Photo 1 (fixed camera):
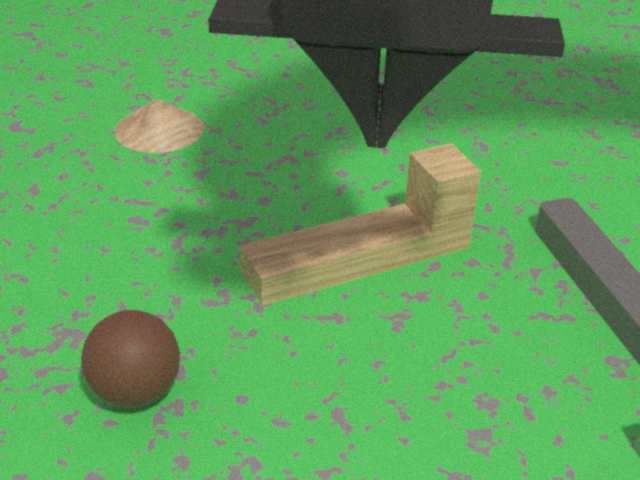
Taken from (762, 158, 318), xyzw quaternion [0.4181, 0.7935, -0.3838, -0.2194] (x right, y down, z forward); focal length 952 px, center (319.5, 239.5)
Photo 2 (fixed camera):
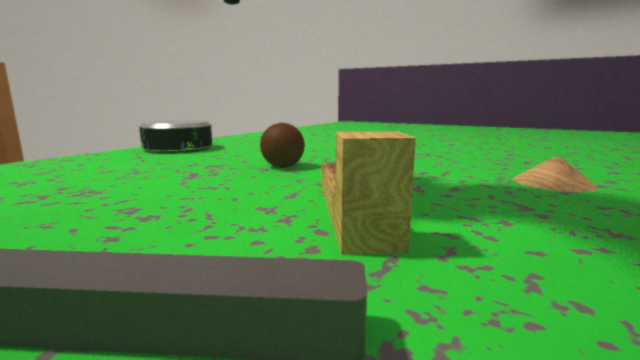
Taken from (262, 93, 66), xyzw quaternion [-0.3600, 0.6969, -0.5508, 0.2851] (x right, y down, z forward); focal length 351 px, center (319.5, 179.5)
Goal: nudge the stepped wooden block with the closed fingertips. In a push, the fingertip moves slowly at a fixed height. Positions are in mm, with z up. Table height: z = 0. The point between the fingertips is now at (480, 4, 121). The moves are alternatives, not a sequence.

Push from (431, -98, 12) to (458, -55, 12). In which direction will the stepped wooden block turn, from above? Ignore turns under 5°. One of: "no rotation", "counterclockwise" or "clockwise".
counterclockwise

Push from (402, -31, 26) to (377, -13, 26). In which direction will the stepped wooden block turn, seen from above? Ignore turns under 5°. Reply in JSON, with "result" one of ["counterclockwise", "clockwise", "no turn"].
{"result": "no turn"}

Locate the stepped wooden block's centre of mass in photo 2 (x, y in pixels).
(357, 190)

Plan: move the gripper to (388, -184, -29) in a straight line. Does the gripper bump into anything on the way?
Yes.

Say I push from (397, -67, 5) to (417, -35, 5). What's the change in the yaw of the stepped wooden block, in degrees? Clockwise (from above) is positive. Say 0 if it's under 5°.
-30

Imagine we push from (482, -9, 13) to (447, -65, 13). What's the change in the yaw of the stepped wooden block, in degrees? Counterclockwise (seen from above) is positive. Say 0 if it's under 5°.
-18

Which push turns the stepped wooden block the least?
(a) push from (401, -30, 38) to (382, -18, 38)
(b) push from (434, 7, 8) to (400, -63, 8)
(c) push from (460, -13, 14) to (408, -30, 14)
(a)

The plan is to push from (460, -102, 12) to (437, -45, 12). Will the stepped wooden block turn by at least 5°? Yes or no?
Yes

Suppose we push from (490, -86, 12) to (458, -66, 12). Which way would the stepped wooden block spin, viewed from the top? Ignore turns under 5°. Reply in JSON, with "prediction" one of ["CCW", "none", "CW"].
{"prediction": "none"}

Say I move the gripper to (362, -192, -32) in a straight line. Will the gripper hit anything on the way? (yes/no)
yes
